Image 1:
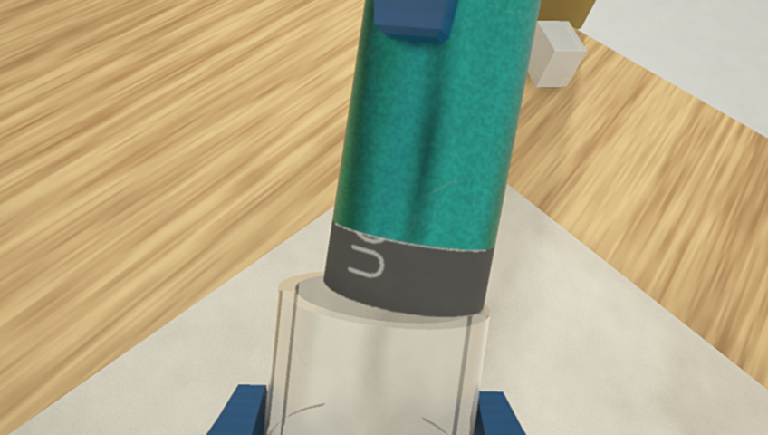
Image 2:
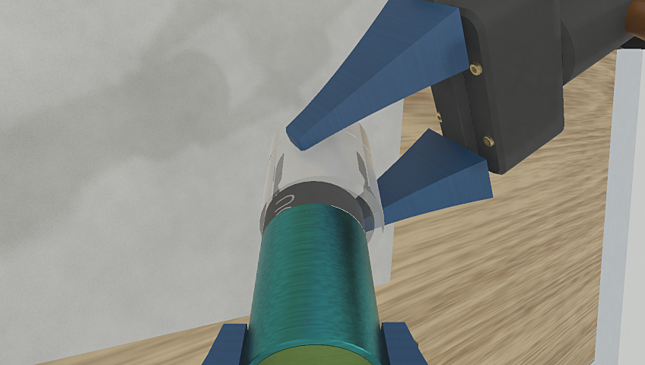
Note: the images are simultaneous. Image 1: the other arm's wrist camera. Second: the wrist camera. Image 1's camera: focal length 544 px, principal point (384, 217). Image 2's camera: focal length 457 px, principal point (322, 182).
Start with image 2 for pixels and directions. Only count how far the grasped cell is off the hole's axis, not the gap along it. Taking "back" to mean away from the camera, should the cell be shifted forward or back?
back
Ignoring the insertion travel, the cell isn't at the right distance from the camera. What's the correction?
Move it farther from the camera.
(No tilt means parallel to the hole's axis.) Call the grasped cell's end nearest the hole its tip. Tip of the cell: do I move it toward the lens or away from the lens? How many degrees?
Toward the lens, 3°
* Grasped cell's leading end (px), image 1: (403, 291)
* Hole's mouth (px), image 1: (384, 295)
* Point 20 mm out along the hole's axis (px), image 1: (395, 197)
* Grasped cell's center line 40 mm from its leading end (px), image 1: (436, 94)
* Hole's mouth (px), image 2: (322, 227)
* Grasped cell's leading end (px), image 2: (314, 221)
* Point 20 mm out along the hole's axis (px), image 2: (323, 270)
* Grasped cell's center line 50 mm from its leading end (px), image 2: (314, 347)
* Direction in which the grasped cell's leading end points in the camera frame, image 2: [-0.02, -0.54, 0.84]
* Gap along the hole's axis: 0.8 mm
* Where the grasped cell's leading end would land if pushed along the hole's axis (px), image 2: (314, 220)
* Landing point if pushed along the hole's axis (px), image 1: (402, 295)
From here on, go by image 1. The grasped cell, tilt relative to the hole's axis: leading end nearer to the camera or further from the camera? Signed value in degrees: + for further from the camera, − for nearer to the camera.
1
